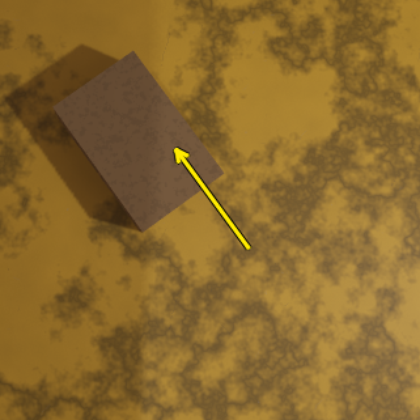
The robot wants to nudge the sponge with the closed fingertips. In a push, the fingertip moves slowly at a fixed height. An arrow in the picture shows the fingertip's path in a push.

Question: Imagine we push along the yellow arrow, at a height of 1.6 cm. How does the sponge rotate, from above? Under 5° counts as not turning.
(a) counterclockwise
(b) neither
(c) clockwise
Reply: a
